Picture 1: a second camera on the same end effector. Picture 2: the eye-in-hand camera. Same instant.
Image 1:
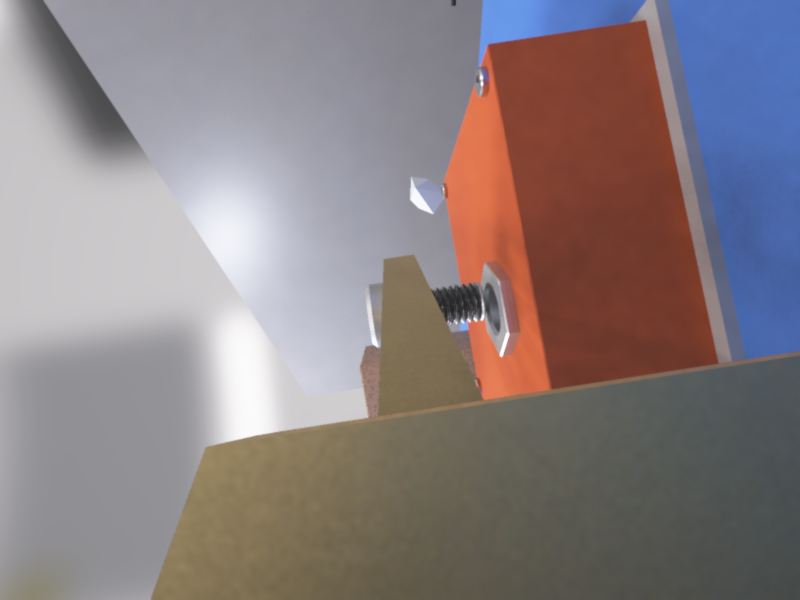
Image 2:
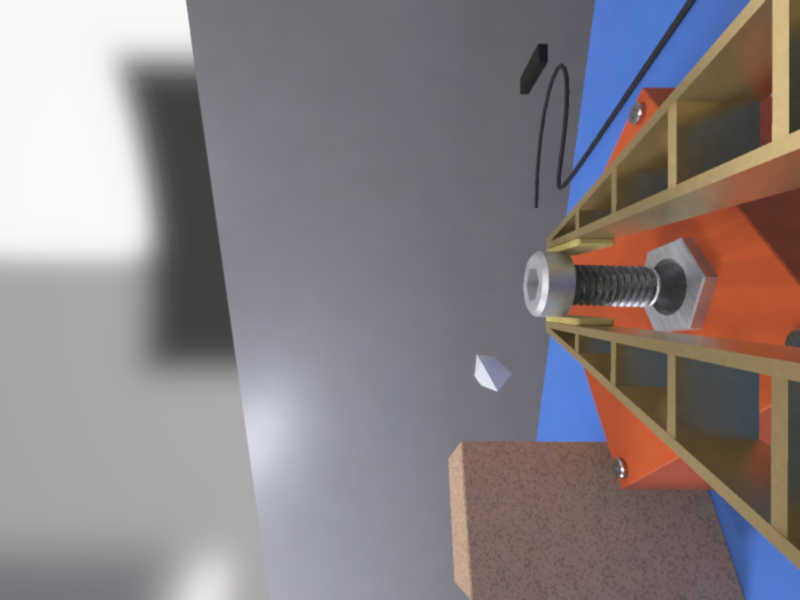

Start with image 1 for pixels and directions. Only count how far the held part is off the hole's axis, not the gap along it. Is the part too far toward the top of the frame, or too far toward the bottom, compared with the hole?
Too far toward the top
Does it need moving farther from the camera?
No.
